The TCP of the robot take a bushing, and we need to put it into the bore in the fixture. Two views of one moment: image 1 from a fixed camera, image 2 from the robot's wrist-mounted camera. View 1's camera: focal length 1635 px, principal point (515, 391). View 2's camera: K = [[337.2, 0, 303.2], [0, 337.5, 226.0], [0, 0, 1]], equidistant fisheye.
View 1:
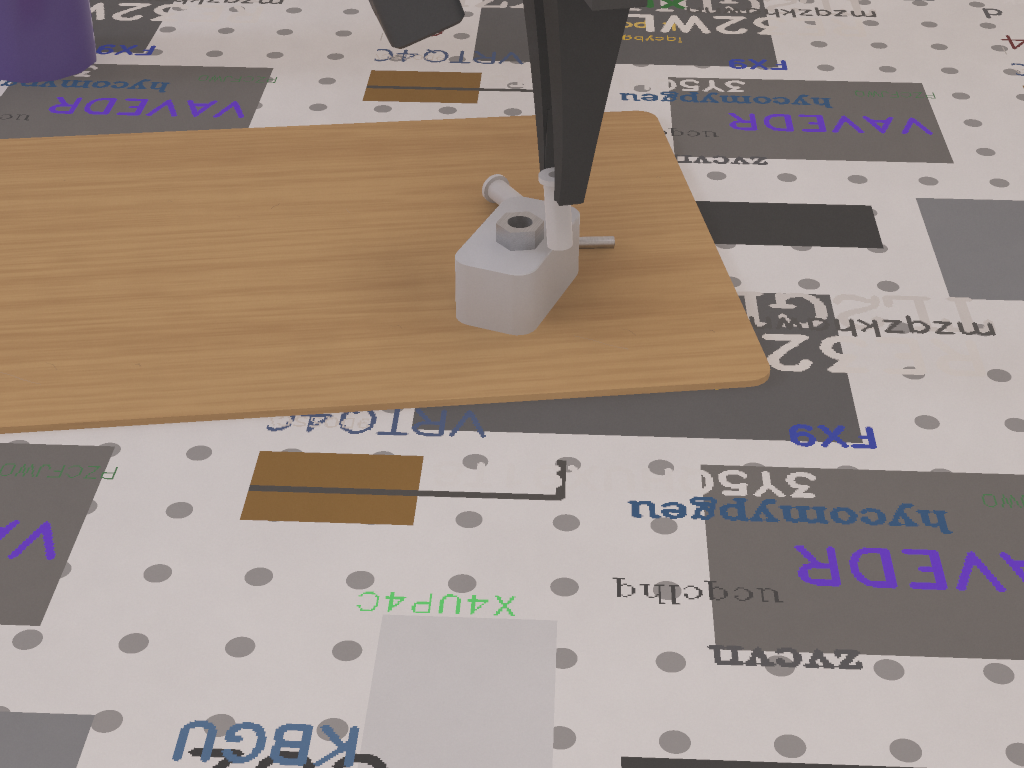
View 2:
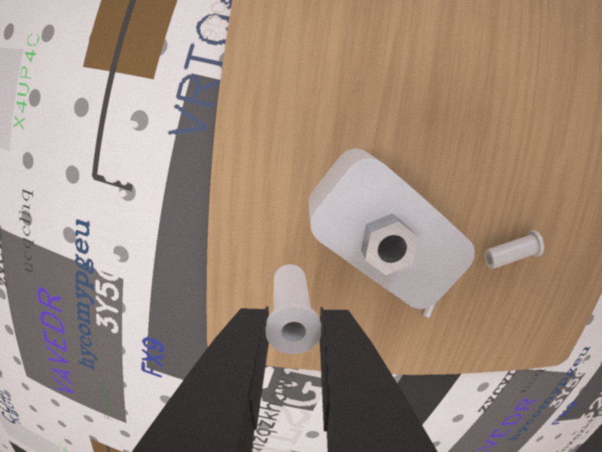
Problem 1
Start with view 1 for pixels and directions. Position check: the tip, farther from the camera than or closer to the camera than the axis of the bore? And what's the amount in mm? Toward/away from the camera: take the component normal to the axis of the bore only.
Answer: Closer, 29.0 mm
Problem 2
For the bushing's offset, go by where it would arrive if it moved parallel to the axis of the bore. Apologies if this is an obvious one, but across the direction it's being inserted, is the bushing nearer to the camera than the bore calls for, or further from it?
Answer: nearer
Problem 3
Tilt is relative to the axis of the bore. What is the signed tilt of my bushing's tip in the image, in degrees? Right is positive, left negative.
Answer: 4°
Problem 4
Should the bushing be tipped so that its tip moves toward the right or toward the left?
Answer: Its tip should move toward the left.
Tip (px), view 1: (560, 244)
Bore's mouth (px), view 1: (520, 221)
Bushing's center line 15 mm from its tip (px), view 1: (557, 207)
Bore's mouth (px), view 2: (392, 249)
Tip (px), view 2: (289, 278)
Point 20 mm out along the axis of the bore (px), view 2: (410, 279)
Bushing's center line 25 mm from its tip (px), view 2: (293, 324)
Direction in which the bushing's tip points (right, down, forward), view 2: [-0.07, -0.28, 0.96]
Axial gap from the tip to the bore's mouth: 6.4 mm
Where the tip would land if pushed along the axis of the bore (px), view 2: (290, 268)
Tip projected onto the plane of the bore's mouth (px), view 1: (559, 260)
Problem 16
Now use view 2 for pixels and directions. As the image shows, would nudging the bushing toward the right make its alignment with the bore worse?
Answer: No
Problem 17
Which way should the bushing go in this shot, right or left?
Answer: It should go right.
